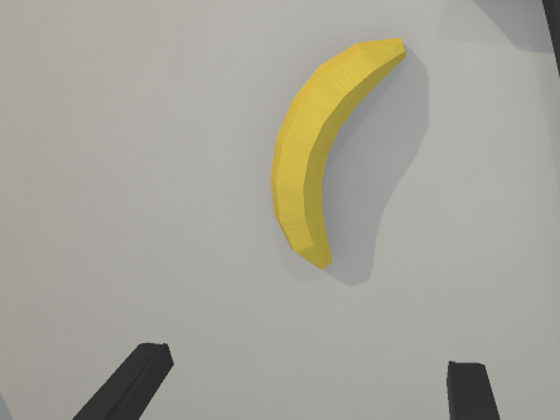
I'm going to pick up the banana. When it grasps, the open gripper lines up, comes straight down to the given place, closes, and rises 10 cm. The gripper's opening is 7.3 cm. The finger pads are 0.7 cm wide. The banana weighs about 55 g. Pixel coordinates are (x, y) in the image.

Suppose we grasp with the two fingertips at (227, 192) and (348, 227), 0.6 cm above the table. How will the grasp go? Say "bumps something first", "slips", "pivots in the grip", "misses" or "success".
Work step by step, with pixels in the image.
Way in: clear.
The fingers overlap it by 1.8 cm from their tips.
Width at the pads: 2.9 cm
Once gripped, the pads press on it about 10° from head-on.
Weight: about 55 g
Center of mass: (315, 150), 3.8 cm horizontally from the middle of where it's gripped
The pads can hold that.
Answer: success
